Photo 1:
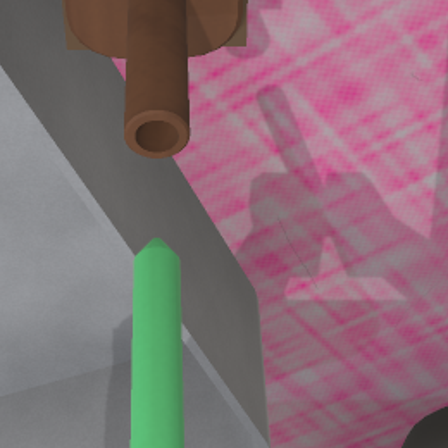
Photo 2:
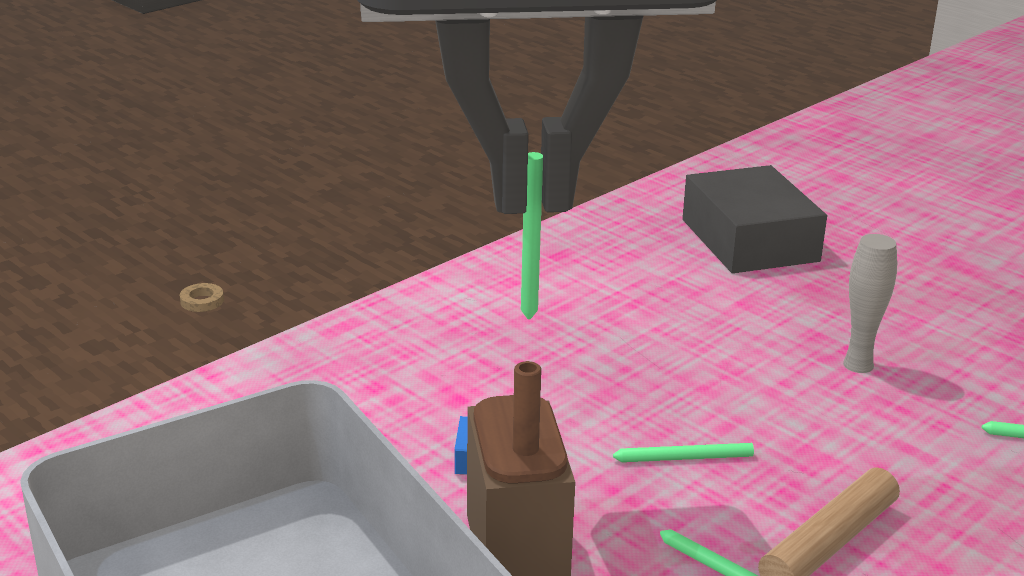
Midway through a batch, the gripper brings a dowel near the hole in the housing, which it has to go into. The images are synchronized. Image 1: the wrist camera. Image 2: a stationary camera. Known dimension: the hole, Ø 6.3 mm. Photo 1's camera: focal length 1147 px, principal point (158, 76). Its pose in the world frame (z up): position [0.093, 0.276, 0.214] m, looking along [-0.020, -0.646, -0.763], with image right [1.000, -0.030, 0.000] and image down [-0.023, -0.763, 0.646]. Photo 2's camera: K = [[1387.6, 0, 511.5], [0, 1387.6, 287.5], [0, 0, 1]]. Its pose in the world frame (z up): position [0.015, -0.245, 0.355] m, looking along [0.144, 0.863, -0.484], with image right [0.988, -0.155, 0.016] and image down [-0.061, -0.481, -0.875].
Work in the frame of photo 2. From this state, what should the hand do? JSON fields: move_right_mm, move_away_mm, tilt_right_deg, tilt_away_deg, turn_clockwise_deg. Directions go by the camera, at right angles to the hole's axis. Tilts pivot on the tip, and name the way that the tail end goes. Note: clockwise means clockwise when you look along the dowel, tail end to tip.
{"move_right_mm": 0.0, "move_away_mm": -0.1, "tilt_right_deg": 0, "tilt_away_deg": 0, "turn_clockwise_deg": 0}
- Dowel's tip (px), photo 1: (156, 241)
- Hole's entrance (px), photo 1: (156, 136)
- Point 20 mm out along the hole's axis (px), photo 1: (156, 241)
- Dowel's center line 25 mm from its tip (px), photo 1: (157, 407)
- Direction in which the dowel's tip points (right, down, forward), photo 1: [0.00, -0.65, 0.76]
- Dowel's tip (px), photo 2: (529, 318)
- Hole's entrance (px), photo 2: (527, 367)
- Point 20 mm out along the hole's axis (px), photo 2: (529, 318)
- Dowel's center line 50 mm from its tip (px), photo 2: (533, 186)
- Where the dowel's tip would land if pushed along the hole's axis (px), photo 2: (527, 367)
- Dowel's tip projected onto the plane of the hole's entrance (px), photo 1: (156, 136)
